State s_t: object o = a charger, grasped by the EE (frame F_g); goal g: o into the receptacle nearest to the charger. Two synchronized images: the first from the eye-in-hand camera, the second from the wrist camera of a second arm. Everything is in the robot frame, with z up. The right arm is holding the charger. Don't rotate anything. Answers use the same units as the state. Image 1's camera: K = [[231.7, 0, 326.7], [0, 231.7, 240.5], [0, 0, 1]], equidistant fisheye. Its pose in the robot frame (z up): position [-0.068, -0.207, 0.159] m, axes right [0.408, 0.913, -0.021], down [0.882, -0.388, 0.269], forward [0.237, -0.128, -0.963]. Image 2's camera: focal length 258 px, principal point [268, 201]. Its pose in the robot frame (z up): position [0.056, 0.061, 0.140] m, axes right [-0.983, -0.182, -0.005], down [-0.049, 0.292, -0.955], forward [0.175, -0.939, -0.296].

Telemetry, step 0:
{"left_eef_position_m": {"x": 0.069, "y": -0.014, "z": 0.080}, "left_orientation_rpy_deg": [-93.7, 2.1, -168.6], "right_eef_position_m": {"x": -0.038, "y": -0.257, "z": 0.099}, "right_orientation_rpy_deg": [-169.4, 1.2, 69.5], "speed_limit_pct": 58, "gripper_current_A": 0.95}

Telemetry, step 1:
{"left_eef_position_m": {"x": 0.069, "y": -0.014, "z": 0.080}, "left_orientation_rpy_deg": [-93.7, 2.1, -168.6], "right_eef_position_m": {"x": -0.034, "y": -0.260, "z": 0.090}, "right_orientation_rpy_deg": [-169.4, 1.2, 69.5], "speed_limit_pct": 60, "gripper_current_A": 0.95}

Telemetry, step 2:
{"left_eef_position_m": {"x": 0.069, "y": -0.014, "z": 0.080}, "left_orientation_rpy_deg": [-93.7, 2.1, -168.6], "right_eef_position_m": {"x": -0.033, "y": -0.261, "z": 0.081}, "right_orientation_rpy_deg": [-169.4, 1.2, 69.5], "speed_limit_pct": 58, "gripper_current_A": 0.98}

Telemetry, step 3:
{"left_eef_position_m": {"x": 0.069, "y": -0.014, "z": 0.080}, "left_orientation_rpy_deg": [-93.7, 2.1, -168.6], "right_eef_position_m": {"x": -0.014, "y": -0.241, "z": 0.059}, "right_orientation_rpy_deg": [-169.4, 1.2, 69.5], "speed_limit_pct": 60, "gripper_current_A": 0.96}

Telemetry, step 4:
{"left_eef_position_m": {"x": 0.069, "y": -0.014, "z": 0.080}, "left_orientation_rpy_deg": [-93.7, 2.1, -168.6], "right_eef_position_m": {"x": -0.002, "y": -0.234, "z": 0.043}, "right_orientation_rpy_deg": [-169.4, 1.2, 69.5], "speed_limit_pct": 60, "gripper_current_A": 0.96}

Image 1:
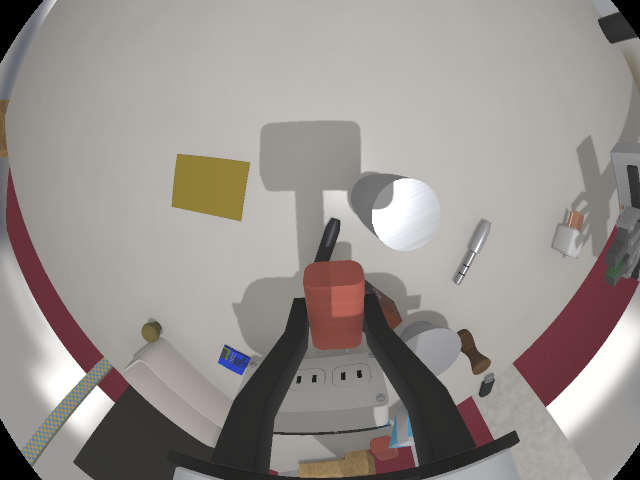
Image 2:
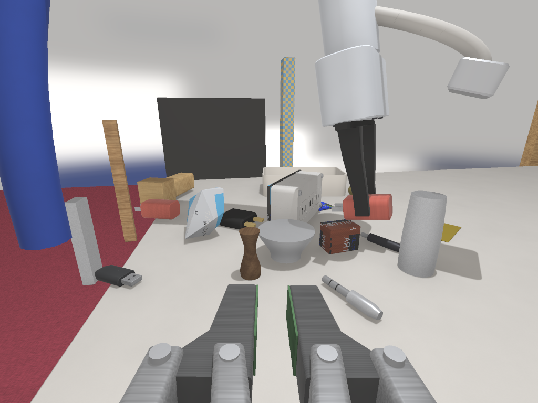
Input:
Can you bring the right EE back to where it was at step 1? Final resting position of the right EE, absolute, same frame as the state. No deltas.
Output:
{"x": -0.034, "y": -0.260, "z": 0.090}
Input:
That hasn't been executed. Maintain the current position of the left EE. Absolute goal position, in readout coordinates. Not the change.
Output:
{"x": 0.069, "y": -0.014, "z": 0.080}
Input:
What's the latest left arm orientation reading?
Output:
[-93.7, 2.1, -168.6]
